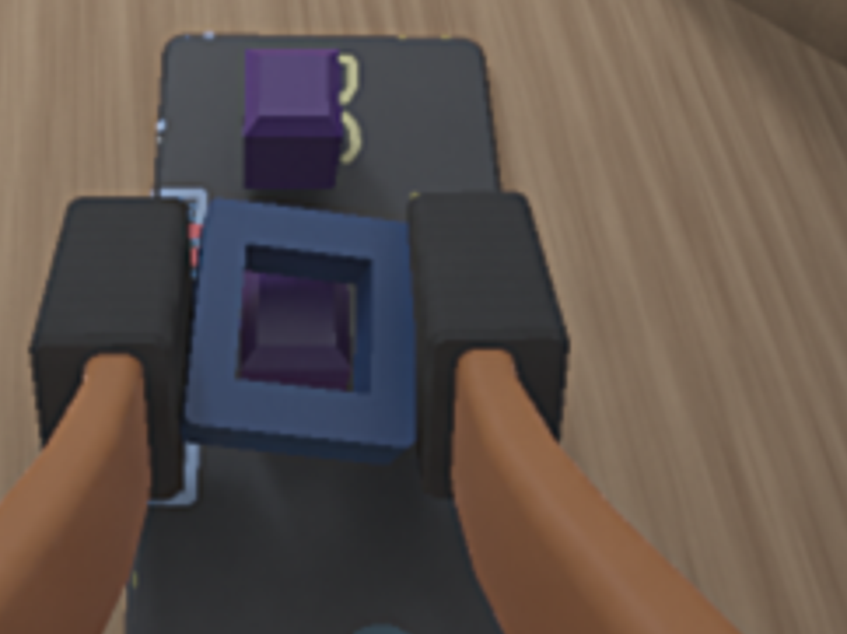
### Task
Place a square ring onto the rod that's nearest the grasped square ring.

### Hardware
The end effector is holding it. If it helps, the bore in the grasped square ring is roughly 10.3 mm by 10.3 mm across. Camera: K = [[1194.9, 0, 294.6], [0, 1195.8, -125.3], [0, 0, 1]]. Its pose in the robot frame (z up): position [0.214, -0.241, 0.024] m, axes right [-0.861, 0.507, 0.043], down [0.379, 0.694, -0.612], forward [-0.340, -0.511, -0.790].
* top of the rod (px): (296, 306)
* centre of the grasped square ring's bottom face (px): (292, 340)
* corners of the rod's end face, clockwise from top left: (258, 268), (333, 268), (335, 345), (257, 345)
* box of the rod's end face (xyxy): [257, 268, 335, 345]
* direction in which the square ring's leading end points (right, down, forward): [-0.18, 0.60, 0.78]
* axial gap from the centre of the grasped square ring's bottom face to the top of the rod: 2 mm
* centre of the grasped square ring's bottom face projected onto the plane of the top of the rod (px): (290, 350)

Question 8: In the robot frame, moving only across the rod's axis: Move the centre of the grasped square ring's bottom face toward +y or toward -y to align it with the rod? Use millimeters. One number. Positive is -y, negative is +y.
3

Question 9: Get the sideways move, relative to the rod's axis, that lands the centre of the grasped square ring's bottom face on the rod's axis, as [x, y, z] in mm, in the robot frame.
[-2.2, -2.9, 0.0]

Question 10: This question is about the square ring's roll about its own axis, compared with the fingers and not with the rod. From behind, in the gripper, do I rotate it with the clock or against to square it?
against

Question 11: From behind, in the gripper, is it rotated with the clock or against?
with

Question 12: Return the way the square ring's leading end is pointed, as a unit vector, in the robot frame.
[0.12, -0.07, -0.99]

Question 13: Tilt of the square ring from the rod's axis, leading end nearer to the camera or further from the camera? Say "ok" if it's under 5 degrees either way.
ok

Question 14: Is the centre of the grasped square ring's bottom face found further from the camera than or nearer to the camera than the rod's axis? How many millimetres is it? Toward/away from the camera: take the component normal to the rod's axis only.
4 mm nearer

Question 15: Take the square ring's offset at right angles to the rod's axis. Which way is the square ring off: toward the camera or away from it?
Toward the camera, 4 mm.

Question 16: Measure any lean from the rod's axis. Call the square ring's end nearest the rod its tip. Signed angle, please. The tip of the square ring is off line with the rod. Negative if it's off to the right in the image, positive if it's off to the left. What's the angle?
8.0°

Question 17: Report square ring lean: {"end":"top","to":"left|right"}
{"end":"top","to":"right"}

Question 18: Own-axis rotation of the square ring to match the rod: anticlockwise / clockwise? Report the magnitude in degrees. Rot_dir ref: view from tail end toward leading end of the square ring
3.9 degrees anticlockwise

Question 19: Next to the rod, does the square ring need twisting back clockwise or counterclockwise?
counterclockwise

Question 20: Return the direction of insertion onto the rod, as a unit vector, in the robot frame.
[0.00, 0.00, -1.00]
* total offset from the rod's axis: 4 mm
